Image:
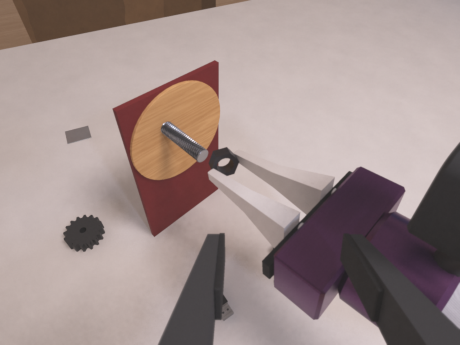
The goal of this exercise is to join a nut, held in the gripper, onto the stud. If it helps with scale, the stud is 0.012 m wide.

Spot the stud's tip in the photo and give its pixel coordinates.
(202,156)
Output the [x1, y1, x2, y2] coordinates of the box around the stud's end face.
[197, 149, 208, 162]
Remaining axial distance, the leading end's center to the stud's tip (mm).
12.1 mm
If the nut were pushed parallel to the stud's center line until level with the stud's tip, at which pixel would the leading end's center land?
(211,151)
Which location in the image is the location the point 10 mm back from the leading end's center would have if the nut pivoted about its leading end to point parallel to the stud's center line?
(231,166)
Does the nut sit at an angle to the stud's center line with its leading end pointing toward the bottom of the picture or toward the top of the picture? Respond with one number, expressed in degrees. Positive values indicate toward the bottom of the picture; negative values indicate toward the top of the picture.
-14.5
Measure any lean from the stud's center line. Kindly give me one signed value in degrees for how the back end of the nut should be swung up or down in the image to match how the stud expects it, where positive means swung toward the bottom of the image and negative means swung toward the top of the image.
-14.5°
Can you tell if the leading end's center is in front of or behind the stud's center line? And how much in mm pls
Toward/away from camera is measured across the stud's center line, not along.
behind, 5.3 mm
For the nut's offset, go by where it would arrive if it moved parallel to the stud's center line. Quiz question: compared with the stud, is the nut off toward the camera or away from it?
Away from it
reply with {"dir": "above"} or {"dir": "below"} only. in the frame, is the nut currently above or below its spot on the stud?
{"dir": "above"}
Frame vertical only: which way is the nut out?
Toward the top
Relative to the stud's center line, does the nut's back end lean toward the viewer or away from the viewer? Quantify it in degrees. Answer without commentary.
toward, 29.7°
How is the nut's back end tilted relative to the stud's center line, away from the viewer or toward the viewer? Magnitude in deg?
toward, 29.7°
